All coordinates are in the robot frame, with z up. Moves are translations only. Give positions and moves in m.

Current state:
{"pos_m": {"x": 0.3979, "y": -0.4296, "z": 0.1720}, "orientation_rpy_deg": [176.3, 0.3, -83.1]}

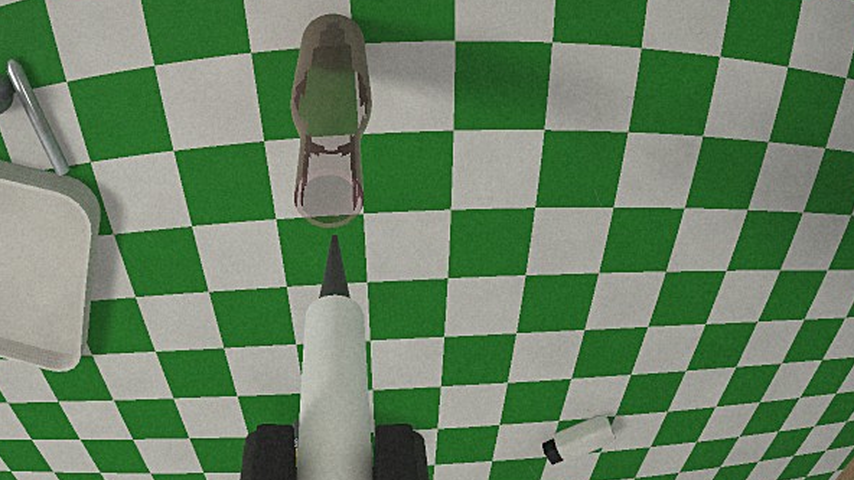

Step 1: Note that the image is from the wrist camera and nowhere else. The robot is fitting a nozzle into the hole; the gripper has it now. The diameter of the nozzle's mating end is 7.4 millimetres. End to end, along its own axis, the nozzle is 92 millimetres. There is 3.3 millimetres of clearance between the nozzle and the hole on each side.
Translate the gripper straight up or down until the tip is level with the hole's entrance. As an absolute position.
{"x": 0.3979, "y": -0.4296, "z": 0.1614}
